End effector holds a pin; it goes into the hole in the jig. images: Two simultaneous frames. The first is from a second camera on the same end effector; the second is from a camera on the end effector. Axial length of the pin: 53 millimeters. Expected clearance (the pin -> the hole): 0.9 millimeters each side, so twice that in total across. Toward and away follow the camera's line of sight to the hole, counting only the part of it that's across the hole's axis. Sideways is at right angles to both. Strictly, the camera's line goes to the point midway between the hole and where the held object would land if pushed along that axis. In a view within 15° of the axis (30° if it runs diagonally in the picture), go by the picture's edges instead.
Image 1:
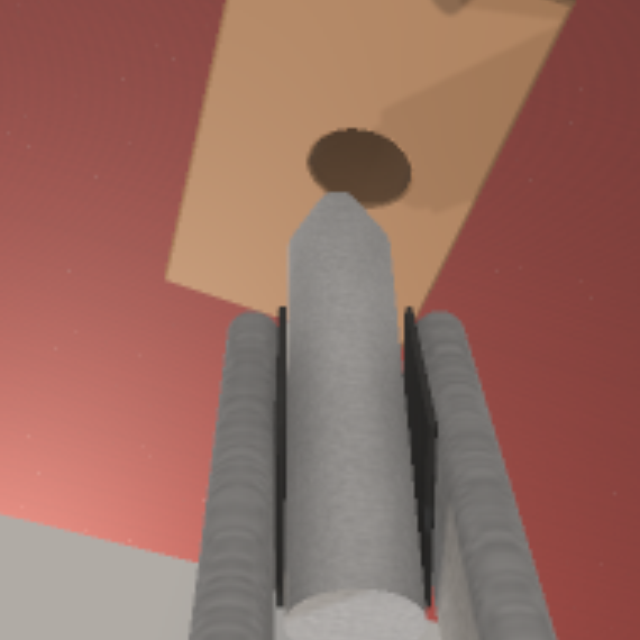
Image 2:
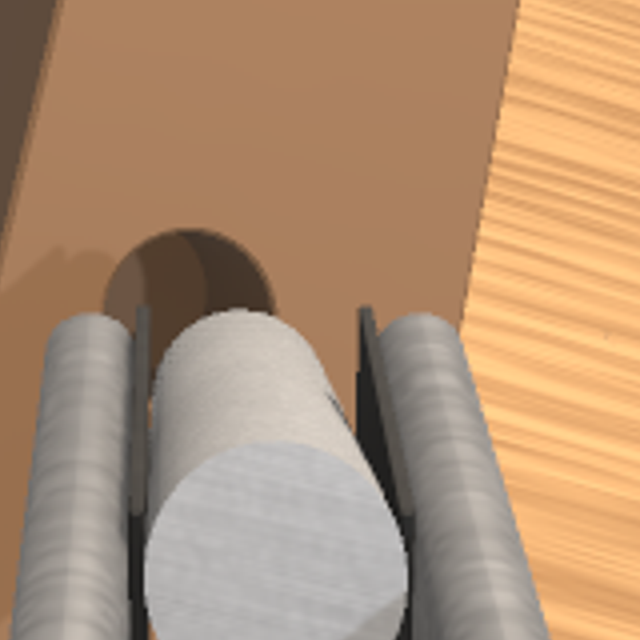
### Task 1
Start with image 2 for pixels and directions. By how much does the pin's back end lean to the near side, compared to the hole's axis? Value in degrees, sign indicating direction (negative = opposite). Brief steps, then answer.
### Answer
Tip at (236, 381)
50 mm back along its center line: (272, 561)
If it were straight, that would be at (488, 524)
The difference has a component of 172.4 px to the near side
At about 18.76 px/mm, that's 172.4 / 18.76 = 9.2 mm
Its back end leans asin(9.2 / 50) = 11° that way, so its tip points to the far side
=> 11
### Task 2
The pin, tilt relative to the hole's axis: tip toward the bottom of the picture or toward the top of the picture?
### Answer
up
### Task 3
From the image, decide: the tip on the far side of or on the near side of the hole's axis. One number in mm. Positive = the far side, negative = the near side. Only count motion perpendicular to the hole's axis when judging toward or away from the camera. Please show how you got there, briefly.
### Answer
Image 2: tip at (236, 381), hole at (188, 321)
Image 1: tip at (337, 205), hole at (360, 169)
Let g be the gap along the axis, d the offset away from image 2's camera, and s the offset downward in image 2
s ≈ 2.4 mm
In image 2 it looks 5.3 mm out along the axis: 0.26 g + 0.97 d - 0.03 s = 5.3
In image 1 it looks 5.4 mm out along the axis: 0.71 g - 0.24 d - 0.66 s = 5.4
Solving: g = 10.7 mm, d = 2.7 mm
=> 2.7
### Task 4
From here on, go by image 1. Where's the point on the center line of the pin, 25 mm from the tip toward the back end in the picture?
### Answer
(344, 365)
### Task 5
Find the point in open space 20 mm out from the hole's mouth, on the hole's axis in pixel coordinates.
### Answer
(332, 278)
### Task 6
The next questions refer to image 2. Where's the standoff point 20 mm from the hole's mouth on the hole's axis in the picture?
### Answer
(252, 353)
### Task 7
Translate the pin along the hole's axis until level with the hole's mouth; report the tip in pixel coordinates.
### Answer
(203, 362)
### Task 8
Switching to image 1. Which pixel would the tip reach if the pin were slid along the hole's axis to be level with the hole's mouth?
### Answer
(352, 151)
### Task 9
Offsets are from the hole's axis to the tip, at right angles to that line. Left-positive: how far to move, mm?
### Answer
-1.7 mm
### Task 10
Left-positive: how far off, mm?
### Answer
1.7 mm
